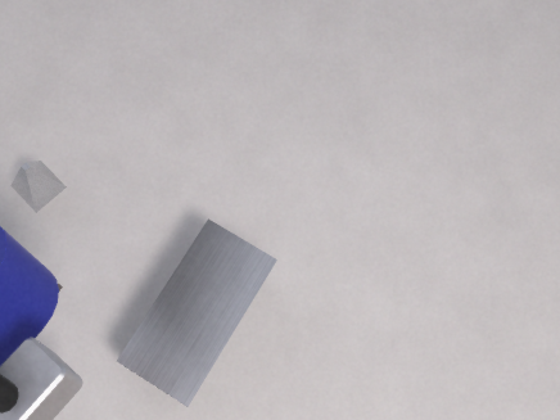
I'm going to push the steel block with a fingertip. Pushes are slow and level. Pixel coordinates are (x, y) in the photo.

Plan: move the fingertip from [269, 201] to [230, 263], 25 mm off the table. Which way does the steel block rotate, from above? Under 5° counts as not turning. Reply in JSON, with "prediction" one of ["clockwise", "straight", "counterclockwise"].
{"prediction": "straight"}
